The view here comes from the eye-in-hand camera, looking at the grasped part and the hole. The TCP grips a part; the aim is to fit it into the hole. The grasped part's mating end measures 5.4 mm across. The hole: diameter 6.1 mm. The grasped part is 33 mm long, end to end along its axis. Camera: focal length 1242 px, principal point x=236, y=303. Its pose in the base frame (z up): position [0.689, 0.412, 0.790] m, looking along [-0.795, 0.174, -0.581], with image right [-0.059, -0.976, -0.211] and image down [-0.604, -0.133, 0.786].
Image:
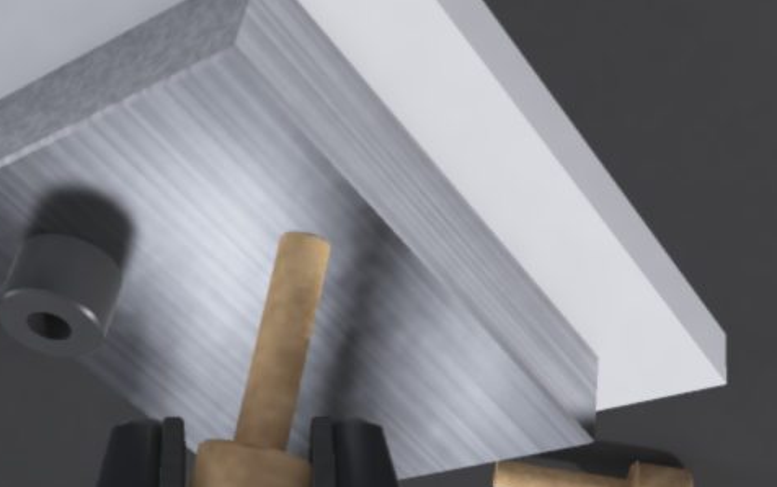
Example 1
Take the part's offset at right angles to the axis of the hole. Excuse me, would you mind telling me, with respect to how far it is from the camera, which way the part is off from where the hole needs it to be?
Too near the camera

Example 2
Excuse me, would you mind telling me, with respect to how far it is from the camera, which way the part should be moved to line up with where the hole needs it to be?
Farther from the camera

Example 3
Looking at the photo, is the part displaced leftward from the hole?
No

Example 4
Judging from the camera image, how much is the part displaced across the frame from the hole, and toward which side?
25.4 mm toward the right

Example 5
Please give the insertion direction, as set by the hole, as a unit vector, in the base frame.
[0.00, 0.00, -1.00]

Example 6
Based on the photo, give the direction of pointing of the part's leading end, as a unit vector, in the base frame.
[0.35, -0.05, -0.94]

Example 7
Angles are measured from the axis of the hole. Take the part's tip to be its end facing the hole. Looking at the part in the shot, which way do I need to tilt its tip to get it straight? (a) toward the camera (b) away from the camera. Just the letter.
b

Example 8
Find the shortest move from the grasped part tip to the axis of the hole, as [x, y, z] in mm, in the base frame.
[-27.4, 34.7, 0.0]
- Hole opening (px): x=49, y=326
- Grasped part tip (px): x=305, y=240
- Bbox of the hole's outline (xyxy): [26, 311, 71, 340]
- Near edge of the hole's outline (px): x=51, y=313
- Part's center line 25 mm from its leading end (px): x=253, y=471
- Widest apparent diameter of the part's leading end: 51 px
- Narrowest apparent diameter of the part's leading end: 16 px
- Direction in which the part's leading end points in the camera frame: [0.22, -0.94, 0.26]
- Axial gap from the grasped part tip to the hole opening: 3.0 mm
